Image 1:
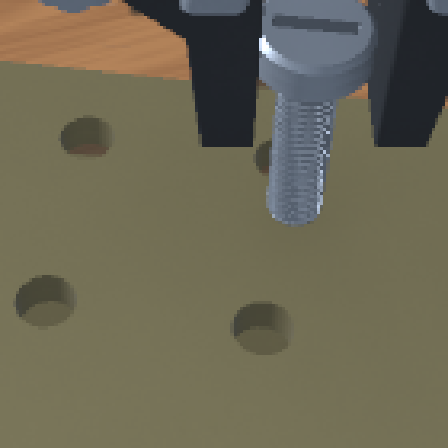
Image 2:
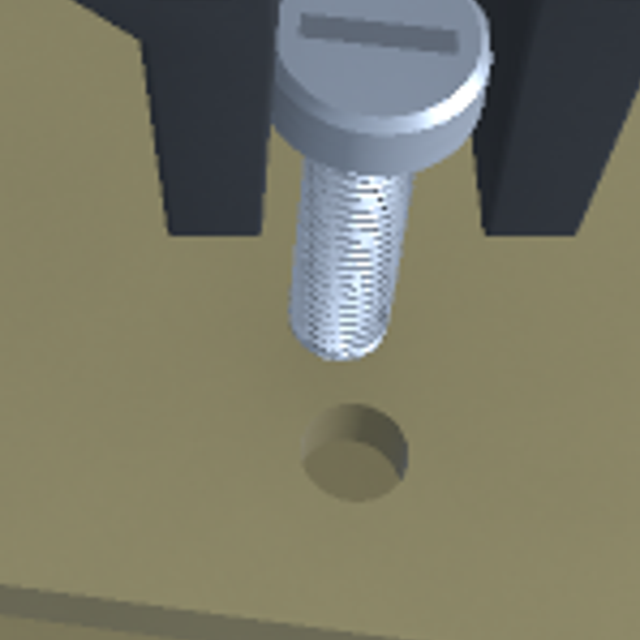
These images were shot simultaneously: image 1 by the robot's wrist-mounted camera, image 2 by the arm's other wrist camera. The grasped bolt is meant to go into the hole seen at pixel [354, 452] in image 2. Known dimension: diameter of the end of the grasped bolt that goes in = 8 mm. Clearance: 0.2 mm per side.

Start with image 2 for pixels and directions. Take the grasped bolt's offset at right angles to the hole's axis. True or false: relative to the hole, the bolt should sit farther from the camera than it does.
False

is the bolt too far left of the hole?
yes
